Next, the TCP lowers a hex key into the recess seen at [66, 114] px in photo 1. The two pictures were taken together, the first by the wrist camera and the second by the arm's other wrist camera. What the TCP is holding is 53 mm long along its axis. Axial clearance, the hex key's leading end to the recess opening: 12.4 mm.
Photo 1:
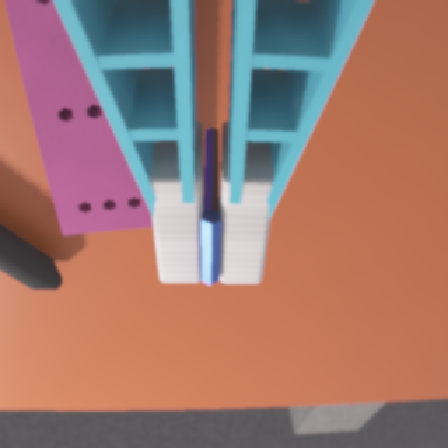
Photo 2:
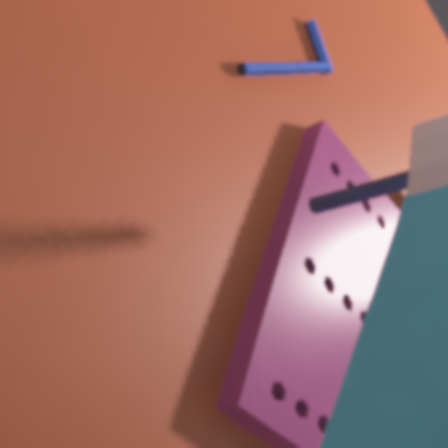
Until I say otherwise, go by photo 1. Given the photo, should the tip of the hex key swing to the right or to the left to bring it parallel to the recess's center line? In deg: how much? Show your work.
Tip at (212, 132)
50 mm back along its center line: (210, 268)
If it were straight, that would be at (238, 261)
The difference has a component of 25.8 px to the left
At about 4.44 px/mm, that's 25.8 / 4.44 = 5.8 mm
Its tail end leans asin(5.8 / 50) = 7° that way, so its tip points to the right
Answer: left, 7°
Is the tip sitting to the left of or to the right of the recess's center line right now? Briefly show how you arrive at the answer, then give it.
Tip at (212, 132), recess at (66, 114)
Gap along the axis ≈ 12.4 mm
Pushed straight in, it lands at (207, 110)
Its miss has a component of 142.5 px to the right
Scale that way ≈ 3.32 px/mm
Offset = 142.5 / 3.32 = 42.9 mm
Answer: right
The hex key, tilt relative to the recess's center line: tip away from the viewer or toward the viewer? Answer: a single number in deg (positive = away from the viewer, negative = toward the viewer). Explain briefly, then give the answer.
If it were straight, the hex key would be seen about 35° from end-on
It's seen about 37° from end-on
Its tail end leans 37 - 35 = 2° away from the viewer, so its tip points toward the viewer
Answer: -2
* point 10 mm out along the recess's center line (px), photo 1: (62, 133)
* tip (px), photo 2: (311, 206)
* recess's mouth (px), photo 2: (365, 318)
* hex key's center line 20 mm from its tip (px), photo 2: (384, 186)
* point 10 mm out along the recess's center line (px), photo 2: (394, 311)
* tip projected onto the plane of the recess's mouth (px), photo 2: (274, 219)
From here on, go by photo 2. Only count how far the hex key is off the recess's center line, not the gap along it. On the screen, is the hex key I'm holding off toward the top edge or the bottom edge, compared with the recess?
top
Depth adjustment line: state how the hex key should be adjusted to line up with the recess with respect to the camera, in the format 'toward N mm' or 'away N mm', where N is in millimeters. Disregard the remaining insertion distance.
away 27.4 mm
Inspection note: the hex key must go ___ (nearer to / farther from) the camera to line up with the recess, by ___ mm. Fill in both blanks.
Farther from, 27.4 mm
